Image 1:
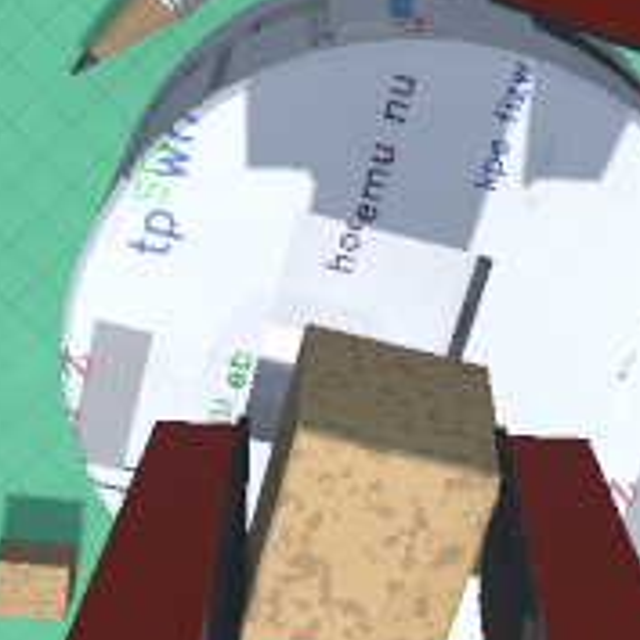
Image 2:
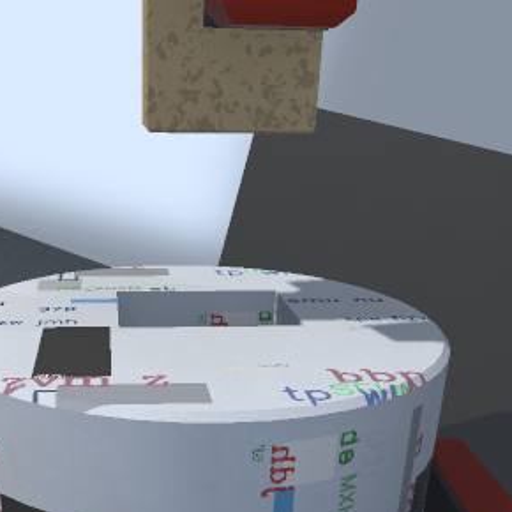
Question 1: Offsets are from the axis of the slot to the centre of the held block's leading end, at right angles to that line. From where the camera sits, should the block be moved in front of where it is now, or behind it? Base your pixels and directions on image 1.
behind
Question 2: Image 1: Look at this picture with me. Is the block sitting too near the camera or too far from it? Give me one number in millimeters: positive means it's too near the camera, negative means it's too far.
+2.1 mm
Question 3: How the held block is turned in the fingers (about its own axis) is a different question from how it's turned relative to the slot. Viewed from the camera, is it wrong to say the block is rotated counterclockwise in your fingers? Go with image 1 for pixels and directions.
Yes
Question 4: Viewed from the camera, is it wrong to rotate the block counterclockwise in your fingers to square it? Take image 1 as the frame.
No
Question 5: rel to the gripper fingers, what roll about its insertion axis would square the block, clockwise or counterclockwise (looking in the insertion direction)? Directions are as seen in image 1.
counterclockwise
